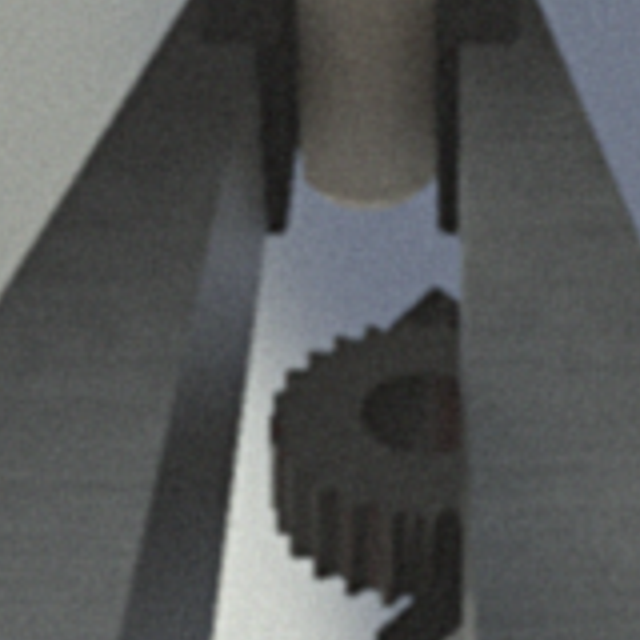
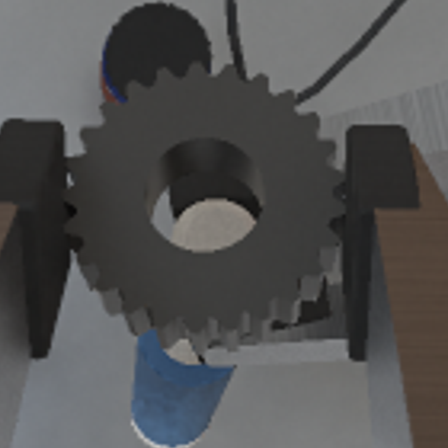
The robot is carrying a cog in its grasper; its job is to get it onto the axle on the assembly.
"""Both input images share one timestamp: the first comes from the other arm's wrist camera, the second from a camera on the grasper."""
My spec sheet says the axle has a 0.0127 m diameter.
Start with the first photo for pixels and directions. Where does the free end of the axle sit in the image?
(369, 189)
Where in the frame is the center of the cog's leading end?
(425, 411)
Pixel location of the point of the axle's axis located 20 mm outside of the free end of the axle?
(372, 373)
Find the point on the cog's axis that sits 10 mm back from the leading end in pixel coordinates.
(423, 487)
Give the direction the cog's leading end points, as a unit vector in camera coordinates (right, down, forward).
[0.03, -0.88, -0.47]
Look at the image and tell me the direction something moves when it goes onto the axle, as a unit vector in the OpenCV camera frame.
[0.00, -0.92, -0.38]
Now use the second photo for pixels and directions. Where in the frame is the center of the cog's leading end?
(208, 223)
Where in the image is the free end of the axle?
(217, 238)
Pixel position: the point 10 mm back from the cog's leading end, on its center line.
(205, 198)
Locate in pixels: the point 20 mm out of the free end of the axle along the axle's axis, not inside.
(228, 196)
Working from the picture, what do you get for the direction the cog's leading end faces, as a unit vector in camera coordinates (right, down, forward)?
[-0.05, 0.30, 0.95]
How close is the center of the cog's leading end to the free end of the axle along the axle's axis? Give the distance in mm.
27.1 mm
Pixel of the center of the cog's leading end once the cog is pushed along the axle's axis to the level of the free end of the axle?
(195, 277)
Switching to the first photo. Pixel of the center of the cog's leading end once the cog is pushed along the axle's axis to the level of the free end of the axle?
(425, 171)
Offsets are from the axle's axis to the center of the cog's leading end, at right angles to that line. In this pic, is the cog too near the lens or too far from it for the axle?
Too far
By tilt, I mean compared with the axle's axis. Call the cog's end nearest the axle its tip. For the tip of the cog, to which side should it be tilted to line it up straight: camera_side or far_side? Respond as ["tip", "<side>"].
["tip", "far_side"]
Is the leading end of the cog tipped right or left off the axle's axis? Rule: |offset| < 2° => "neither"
neither
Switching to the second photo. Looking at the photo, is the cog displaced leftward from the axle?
Yes
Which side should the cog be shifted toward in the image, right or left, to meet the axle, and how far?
Right, 1.7 mm
